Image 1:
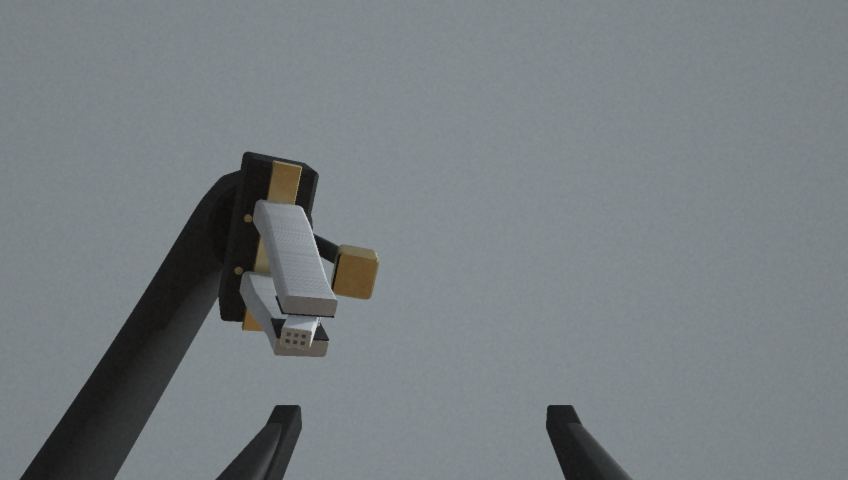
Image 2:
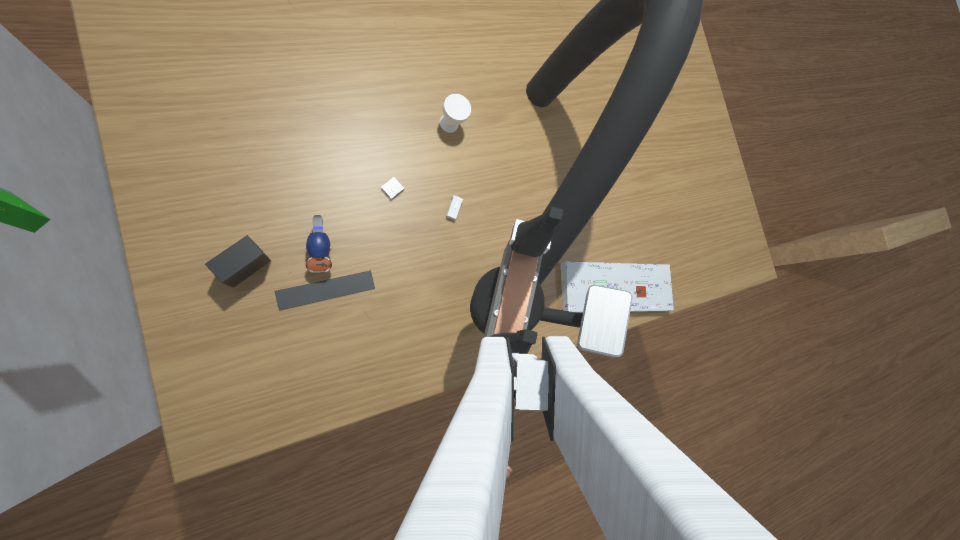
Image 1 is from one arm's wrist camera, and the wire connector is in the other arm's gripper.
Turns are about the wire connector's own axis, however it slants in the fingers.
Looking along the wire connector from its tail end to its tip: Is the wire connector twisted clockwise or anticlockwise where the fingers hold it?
clockwise
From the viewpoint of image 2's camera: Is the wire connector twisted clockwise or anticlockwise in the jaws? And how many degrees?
clockwise, 3 degrees
